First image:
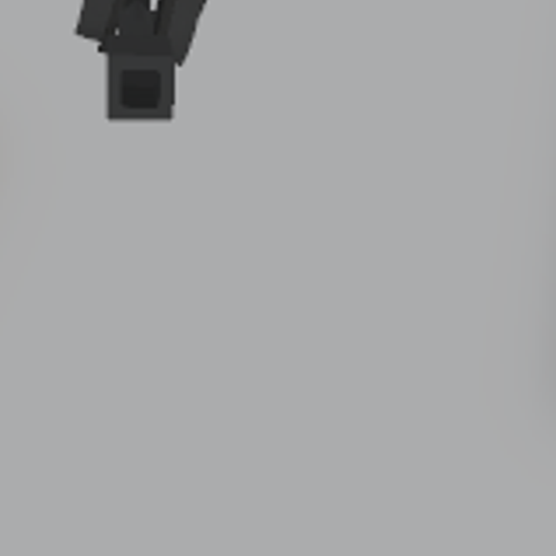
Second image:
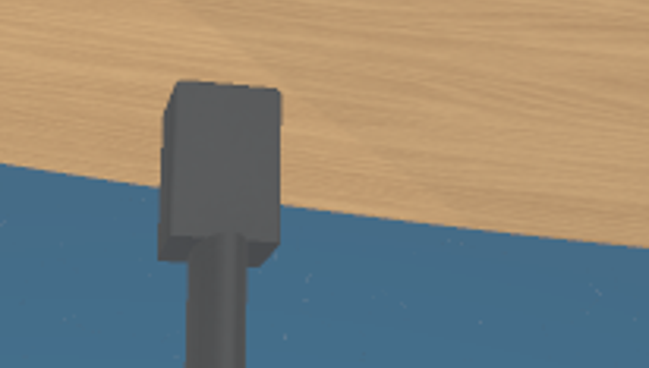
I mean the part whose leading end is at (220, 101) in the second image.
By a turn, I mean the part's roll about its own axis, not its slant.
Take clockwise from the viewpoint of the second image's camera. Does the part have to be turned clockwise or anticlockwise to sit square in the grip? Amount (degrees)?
anticlockwise, 16 deg
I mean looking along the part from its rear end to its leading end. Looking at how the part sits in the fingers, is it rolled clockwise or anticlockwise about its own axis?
clockwise
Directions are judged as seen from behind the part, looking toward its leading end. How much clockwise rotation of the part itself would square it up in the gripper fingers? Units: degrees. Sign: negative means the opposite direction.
-16
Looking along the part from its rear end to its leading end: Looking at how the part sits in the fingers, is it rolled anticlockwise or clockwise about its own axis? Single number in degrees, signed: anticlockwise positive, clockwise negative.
-16
